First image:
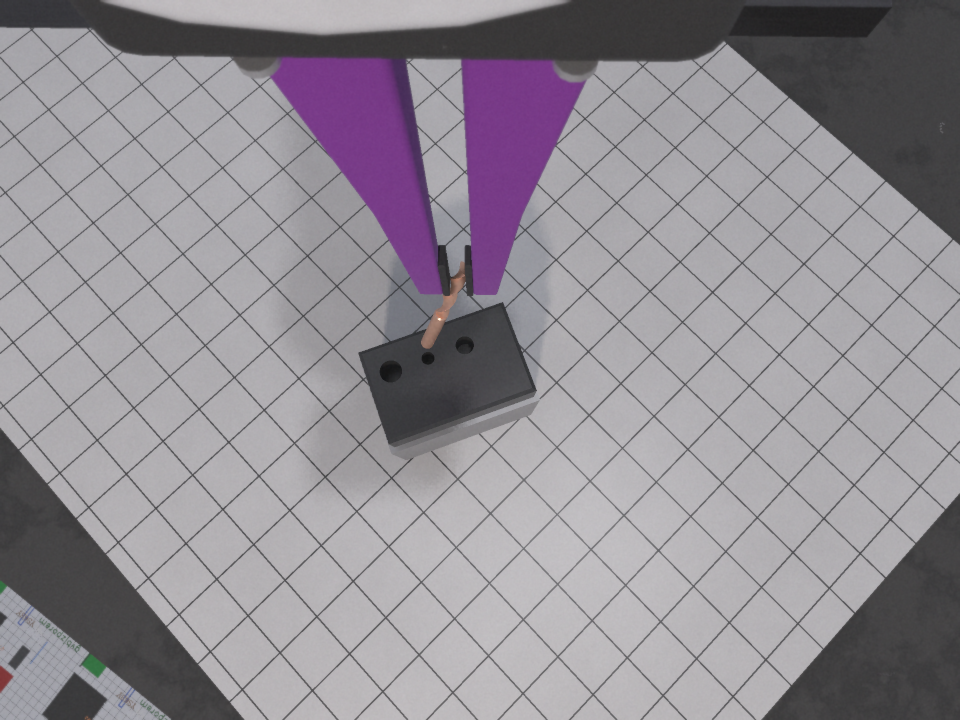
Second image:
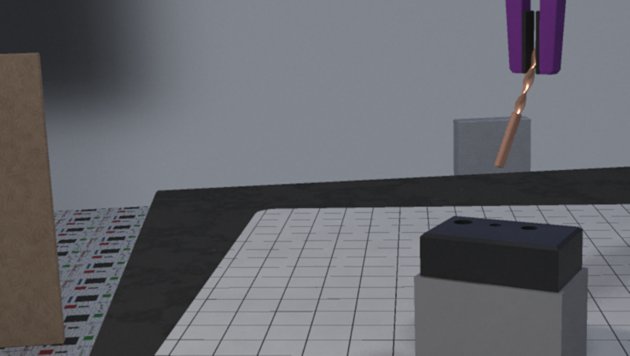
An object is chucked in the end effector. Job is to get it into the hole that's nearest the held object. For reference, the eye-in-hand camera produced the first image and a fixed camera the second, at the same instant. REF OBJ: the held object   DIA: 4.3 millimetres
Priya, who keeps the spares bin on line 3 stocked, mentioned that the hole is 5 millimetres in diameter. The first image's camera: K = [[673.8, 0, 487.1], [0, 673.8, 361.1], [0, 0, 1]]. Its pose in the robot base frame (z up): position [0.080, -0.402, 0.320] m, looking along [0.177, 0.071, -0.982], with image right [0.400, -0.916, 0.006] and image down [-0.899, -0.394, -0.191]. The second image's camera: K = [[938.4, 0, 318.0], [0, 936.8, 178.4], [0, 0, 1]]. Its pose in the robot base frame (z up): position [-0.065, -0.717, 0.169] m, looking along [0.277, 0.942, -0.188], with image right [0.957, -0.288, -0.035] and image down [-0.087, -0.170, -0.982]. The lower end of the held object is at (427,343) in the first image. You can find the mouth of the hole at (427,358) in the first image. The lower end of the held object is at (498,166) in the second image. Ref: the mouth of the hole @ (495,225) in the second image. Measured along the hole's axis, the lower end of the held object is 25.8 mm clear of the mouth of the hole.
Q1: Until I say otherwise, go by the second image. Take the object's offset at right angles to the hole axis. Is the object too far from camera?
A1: No

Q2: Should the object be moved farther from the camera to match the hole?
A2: Yes

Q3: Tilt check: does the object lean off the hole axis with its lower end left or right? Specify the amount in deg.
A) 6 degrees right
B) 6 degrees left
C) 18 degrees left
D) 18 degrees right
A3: C

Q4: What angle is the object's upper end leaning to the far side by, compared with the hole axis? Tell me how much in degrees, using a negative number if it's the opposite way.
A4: -2

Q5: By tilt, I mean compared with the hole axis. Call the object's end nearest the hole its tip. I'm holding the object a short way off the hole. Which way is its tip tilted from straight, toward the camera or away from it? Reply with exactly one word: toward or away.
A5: away

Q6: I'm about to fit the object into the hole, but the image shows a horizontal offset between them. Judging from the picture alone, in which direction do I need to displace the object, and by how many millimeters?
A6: Left, 1 mm.
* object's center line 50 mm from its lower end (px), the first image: (460,274)
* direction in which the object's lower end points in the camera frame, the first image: [-0.27, 0.35, 0.90]
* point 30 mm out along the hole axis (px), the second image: (495,156)
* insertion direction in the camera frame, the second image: [0.03, 0.98, 0.19]
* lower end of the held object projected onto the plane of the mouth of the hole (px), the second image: (498,225)
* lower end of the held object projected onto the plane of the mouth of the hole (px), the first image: (432,358)
